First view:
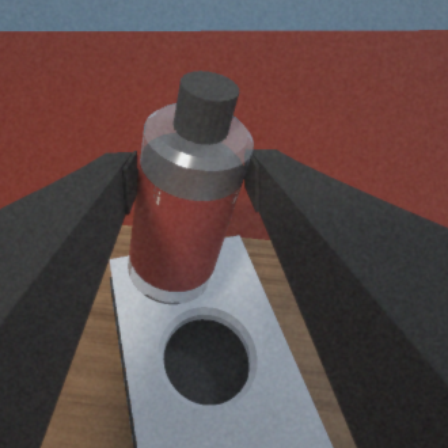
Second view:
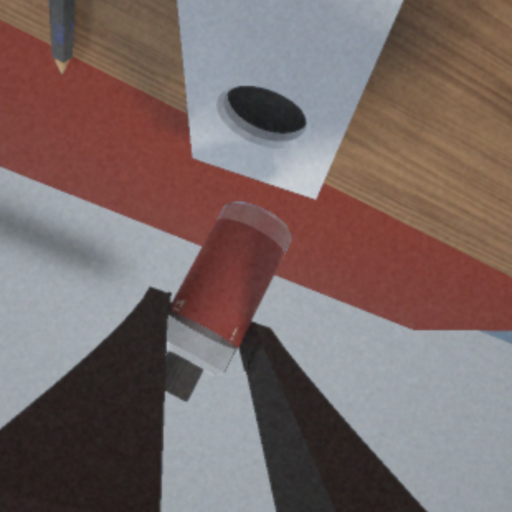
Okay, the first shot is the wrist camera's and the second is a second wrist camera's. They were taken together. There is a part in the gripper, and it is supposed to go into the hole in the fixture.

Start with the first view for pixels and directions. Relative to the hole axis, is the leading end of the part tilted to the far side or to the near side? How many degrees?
near side, 4 deg

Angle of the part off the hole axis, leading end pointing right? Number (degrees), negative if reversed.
-5

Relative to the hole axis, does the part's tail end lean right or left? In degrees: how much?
right, 5 deg

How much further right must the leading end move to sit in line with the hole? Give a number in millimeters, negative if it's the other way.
16.7

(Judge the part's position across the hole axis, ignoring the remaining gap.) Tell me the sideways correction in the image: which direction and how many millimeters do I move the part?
Right, 16.7 mm

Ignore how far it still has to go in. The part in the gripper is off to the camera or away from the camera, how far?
Away from the camera, 12.3 mm.
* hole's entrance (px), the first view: (207, 354)
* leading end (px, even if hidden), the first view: (169, 269)
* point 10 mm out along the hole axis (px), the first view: (210, 341)
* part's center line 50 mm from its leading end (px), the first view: (195, 151)
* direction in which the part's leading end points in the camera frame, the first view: [-0.16, 0.78, 0.60]
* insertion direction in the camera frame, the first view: [-0.07, 0.75, 0.65]
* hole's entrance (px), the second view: (262, 119)
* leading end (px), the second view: (259, 219)
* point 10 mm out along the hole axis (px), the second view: (253, 142)
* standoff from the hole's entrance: 29.4 mm
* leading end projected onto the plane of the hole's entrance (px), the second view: (284, 153)
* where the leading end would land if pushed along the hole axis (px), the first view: (166, 313)

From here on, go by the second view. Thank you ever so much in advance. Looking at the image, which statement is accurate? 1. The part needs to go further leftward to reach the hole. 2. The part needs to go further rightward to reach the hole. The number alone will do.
1

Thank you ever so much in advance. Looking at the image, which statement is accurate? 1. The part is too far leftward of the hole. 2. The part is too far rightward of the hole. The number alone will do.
2
